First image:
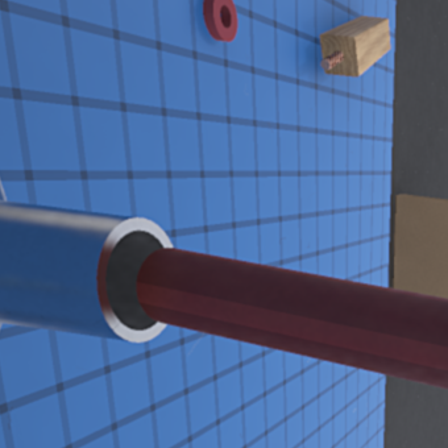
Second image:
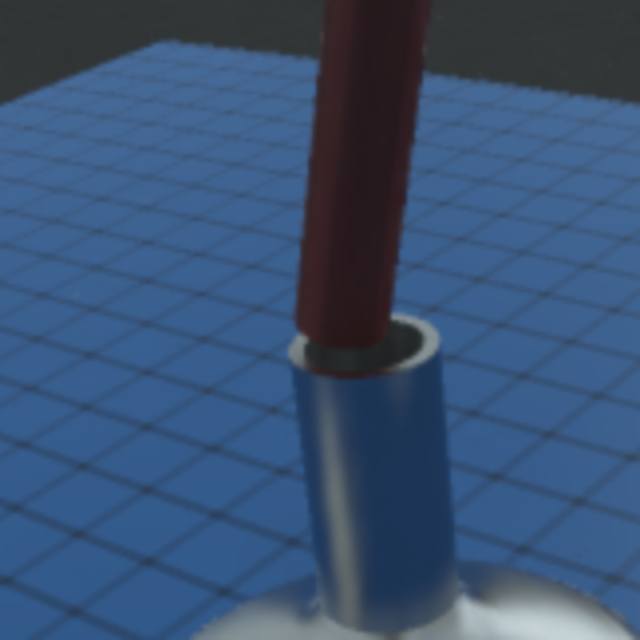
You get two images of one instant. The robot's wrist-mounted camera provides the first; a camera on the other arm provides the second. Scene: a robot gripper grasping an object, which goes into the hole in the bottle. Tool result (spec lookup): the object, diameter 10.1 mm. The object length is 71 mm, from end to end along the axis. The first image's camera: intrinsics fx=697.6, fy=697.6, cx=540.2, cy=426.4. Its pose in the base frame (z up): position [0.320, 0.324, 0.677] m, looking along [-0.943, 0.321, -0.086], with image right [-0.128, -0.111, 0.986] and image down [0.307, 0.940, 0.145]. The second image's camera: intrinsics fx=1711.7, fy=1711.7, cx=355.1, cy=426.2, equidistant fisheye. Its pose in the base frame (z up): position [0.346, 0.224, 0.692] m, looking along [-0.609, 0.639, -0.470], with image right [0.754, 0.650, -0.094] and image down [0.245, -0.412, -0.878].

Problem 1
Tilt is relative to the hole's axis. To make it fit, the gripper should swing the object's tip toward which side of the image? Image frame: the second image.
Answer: Right
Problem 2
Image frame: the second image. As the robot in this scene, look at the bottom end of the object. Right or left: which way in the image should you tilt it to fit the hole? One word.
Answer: right
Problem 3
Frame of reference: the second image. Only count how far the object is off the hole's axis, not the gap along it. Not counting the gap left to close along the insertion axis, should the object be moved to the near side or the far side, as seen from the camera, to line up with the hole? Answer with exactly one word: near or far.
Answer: near
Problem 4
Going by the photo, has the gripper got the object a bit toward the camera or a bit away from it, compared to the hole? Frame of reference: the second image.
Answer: A bit away from the camera, 3.2 mm.
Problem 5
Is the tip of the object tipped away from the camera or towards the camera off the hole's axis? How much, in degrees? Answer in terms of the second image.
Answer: Away, 10°
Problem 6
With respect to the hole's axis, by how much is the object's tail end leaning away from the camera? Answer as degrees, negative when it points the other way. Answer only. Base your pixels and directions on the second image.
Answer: -10
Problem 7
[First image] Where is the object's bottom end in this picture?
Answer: (169, 286)
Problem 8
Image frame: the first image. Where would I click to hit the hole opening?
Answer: (141, 281)
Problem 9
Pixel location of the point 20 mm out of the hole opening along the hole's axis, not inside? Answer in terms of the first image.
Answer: (290, 301)
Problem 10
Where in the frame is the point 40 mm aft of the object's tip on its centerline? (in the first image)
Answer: (432, 340)
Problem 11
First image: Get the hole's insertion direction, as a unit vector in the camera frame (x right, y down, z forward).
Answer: [-0.99, -0.15, 0.09]
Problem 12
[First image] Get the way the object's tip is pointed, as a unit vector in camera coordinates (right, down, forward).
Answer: [-0.92, -0.22, 0.31]
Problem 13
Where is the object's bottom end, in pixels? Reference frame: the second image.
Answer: (341, 322)
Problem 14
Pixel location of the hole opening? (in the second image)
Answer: (364, 344)
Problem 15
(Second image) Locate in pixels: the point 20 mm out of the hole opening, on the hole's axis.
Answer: (345, 162)
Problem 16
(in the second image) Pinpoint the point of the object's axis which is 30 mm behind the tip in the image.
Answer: (371, 63)
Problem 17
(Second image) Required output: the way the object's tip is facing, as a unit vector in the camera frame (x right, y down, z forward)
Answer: [-0.10, 0.79, 0.60]
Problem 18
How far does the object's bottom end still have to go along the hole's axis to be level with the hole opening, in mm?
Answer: 1.3 mm
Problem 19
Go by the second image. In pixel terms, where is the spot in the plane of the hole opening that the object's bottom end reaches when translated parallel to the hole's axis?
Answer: (343, 333)
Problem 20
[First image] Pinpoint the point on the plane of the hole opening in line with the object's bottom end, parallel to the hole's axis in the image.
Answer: (160, 284)
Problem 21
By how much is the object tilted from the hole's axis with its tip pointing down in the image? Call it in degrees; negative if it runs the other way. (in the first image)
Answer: -3
